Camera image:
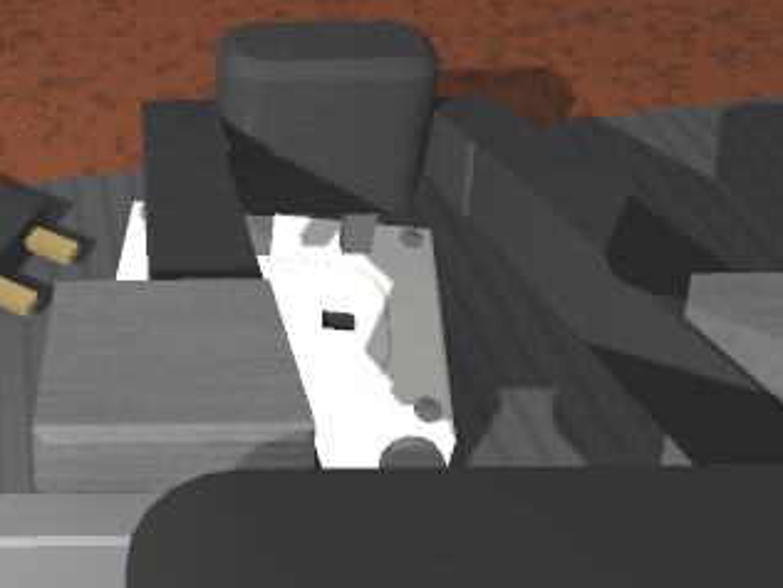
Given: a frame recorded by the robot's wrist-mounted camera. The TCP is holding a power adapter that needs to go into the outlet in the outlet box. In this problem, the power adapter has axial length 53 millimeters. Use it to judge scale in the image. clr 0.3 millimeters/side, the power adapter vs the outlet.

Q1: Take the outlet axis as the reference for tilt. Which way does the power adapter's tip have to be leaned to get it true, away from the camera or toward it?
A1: Away
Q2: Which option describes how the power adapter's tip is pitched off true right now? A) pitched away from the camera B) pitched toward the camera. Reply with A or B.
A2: B
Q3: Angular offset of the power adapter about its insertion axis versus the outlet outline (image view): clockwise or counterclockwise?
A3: counterclockwise
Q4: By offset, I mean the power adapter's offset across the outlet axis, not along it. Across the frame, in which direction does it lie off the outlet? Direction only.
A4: right
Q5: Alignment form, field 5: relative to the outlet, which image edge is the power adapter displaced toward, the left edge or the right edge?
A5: Right edge
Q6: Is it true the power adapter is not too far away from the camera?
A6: Yes
